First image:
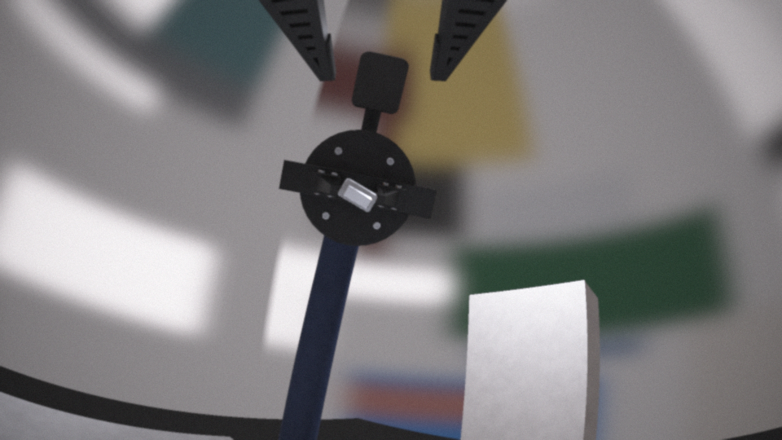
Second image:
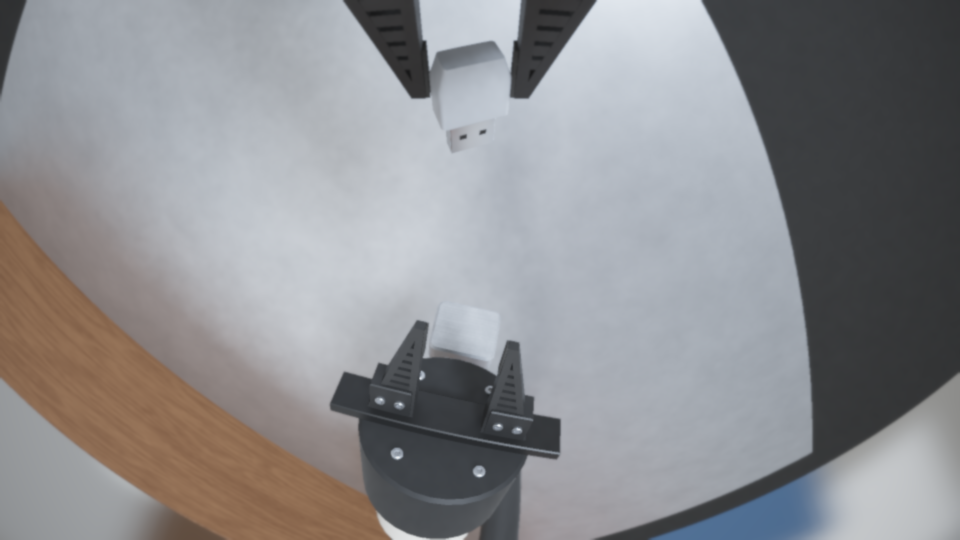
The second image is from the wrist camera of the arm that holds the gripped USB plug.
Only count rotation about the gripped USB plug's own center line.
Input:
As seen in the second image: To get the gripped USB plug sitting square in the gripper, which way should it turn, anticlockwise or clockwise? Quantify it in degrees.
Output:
19° clockwise
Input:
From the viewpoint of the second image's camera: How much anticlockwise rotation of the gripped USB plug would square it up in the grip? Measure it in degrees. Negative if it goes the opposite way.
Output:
-19
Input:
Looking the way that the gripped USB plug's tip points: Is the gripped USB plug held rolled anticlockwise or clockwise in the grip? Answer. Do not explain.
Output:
Anticlockwise
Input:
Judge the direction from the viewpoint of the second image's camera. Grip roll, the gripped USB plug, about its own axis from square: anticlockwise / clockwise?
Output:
Anticlockwise
